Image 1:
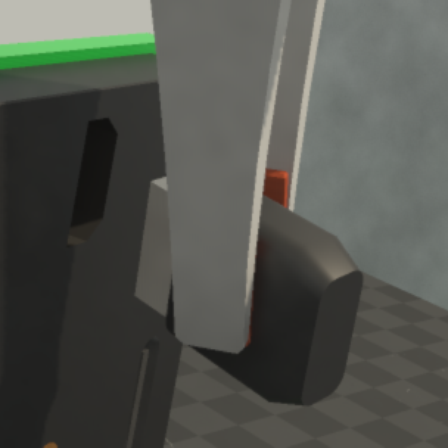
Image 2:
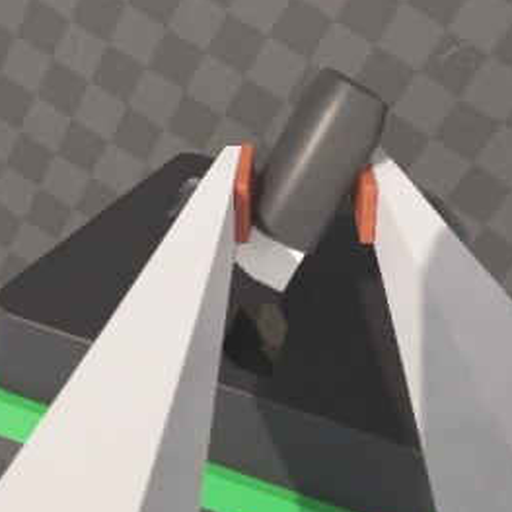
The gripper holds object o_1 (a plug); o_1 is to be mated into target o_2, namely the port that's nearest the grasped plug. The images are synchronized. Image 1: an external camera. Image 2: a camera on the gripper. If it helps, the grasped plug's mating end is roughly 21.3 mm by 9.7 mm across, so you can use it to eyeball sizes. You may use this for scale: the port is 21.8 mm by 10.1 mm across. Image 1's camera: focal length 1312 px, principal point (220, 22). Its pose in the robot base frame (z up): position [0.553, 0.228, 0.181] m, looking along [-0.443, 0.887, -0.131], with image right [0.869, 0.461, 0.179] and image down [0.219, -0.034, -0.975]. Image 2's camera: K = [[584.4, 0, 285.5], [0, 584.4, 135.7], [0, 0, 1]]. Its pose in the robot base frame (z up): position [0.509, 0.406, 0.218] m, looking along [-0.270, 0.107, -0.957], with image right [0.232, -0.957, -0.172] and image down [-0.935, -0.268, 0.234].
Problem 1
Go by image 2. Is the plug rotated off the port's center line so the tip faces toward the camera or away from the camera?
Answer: toward

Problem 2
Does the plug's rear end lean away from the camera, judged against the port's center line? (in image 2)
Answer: yes

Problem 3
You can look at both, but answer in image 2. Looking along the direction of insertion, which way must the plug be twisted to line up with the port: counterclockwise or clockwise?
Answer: clockwise

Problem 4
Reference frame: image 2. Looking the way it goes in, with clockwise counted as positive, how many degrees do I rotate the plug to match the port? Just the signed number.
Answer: +11

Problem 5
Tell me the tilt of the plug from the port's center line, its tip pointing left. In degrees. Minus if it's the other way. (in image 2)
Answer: 15

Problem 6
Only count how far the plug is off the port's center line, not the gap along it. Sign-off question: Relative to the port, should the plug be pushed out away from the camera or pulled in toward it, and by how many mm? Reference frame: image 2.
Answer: In toward the camera, 6.1 mm

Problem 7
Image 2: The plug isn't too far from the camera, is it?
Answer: Yes, it is.

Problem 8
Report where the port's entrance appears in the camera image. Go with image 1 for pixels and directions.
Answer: (94, 180)

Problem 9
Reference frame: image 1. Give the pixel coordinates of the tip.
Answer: (163, 231)

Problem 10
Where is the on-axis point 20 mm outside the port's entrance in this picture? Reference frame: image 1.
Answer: (197, 214)

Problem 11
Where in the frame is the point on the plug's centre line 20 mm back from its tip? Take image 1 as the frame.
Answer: (249, 285)

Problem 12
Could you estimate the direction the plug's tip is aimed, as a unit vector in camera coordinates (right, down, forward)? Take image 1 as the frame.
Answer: [-0.70, -0.33, 0.63]

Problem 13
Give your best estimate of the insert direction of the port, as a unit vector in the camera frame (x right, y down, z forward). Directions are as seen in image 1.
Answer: [-0.87, -0.22, 0.44]

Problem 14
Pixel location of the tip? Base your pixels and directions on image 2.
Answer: (258, 255)

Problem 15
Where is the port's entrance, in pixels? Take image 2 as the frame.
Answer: (256, 333)

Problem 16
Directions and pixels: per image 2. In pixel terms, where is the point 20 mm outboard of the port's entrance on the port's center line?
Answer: (280, 238)

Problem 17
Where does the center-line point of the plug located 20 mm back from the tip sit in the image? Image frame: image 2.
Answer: (309, 166)

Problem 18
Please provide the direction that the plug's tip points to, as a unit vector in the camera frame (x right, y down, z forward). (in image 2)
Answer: [-0.48, 0.86, 0.18]

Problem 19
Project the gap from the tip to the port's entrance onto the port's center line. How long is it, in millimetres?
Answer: 12.5 mm

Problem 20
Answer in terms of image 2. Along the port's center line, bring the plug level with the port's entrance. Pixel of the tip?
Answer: (244, 311)

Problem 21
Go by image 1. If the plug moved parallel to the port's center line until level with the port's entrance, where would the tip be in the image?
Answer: (100, 210)

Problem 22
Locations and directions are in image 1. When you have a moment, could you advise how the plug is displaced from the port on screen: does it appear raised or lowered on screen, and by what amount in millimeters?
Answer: Lowered, 4.3 mm

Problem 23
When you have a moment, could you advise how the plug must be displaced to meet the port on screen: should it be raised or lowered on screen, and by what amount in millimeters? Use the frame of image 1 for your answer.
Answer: Raised, 4.3 mm

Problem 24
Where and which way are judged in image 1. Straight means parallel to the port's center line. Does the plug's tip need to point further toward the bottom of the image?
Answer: Yes

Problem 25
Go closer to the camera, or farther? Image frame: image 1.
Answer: Closer.
